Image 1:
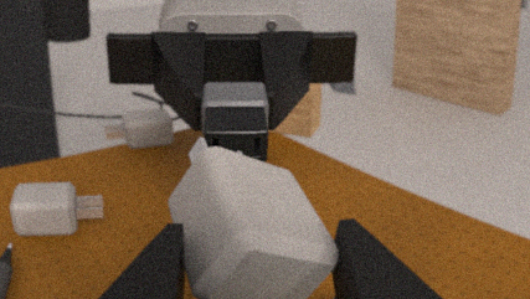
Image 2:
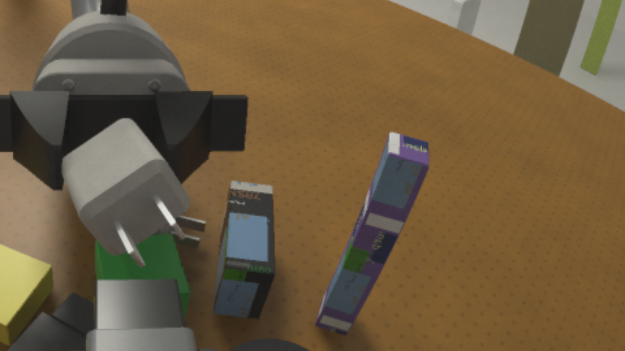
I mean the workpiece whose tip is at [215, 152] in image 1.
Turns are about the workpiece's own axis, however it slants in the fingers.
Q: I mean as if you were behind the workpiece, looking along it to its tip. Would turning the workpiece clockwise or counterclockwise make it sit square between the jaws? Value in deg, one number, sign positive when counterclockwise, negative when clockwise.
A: +31.5
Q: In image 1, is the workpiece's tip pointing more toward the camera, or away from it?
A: away
